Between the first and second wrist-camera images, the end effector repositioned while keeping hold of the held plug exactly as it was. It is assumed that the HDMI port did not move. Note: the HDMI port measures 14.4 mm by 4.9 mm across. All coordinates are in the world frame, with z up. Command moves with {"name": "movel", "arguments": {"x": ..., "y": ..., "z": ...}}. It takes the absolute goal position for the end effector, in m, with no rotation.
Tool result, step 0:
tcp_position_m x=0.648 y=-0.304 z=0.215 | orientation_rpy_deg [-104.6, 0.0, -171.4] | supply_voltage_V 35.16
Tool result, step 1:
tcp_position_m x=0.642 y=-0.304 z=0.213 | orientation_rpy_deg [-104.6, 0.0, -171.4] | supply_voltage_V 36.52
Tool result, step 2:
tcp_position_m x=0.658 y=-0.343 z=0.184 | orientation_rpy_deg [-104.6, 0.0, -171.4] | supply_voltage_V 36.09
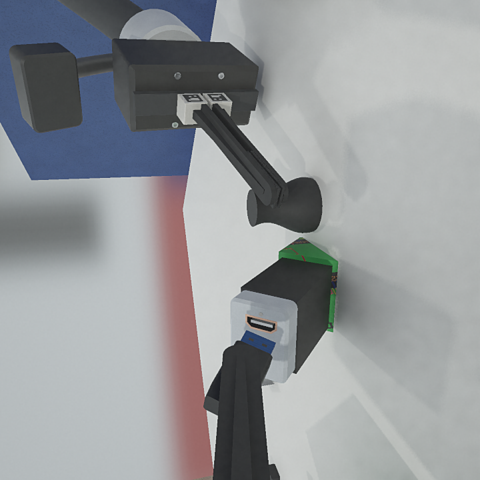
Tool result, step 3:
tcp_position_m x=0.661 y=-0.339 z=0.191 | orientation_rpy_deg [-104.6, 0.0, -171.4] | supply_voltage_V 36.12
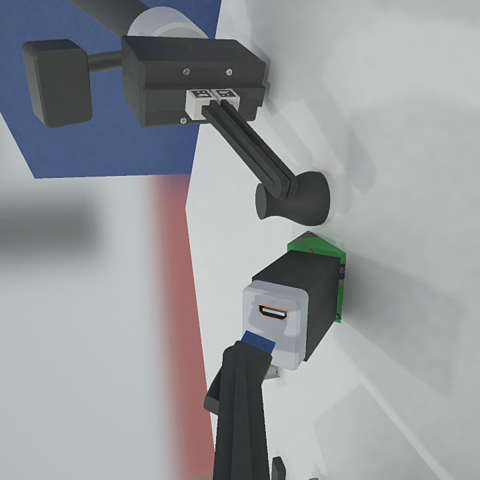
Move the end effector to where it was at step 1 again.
{"name": "movel", "arguments": {"x": 0.642, "y": -0.304, "z": 0.213}}
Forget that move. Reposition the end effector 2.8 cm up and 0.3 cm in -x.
{"name": "movel", "arguments": {"x": 0.658, "y": -0.339, "z": 0.219}}
